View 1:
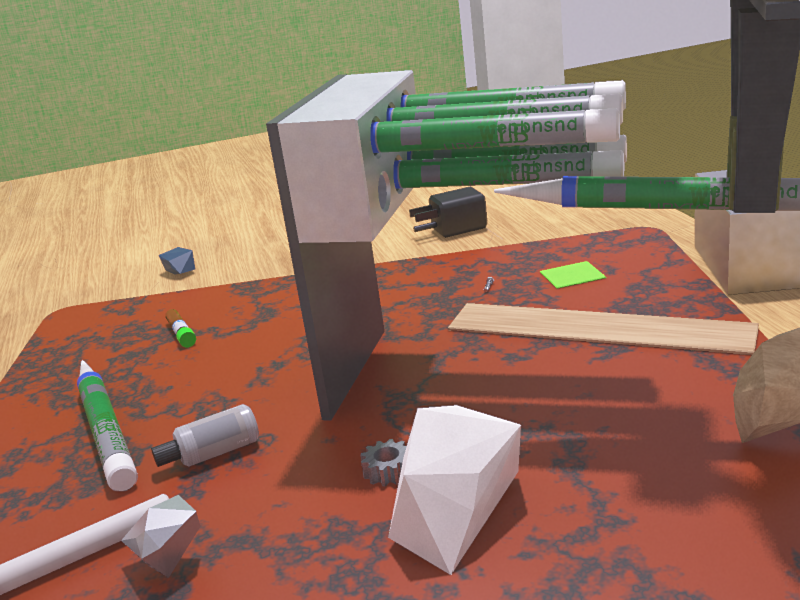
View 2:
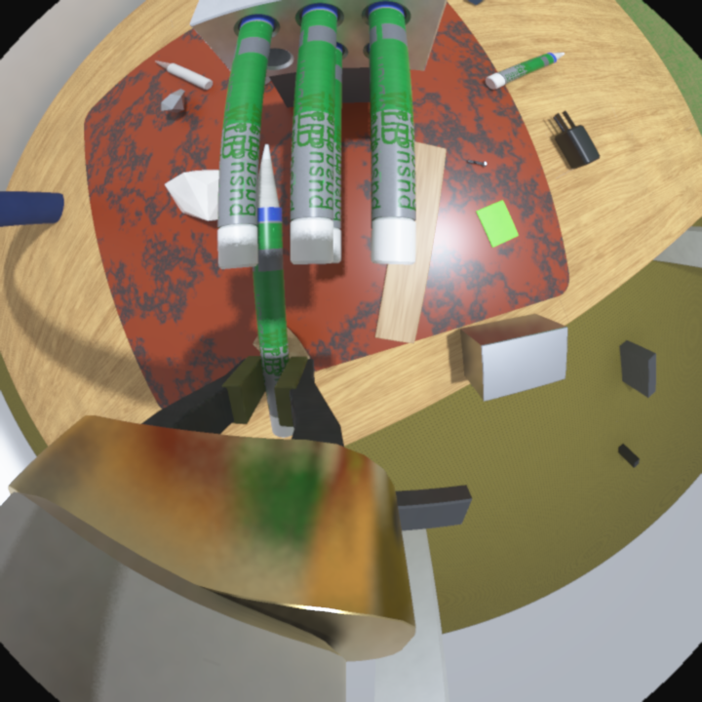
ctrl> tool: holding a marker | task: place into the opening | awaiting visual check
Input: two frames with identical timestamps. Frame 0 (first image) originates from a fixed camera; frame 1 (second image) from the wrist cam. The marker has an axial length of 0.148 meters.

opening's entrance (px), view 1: [384, 191]
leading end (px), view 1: [494, 191]
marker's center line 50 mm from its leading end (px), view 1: [603, 192]
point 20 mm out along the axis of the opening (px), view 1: [424, 190]
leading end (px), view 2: [266, 145]
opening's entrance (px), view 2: [273, 59]
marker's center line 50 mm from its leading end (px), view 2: [267, 248]
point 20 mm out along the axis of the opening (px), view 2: [270, 87]
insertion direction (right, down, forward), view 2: [0.00, -0.95, -0.31]
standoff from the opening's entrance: 53.4 mm
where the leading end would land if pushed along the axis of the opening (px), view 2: [274, 61]
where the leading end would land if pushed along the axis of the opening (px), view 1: [385, 194]
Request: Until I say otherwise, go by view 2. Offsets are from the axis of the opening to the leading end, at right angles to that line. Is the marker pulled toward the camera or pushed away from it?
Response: pushed
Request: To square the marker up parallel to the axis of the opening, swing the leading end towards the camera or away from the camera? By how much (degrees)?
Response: away, 3°
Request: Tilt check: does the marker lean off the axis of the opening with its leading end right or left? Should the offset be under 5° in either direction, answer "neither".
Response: neither
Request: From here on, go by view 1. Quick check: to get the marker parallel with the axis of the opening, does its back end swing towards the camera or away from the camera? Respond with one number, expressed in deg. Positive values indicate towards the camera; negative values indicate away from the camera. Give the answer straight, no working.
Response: 1
